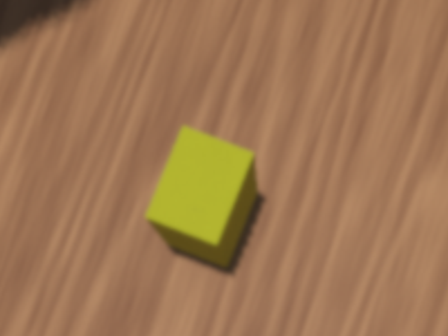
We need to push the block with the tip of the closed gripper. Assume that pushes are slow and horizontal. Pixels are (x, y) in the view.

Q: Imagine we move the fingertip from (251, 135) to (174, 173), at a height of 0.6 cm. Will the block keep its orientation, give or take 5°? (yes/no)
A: no
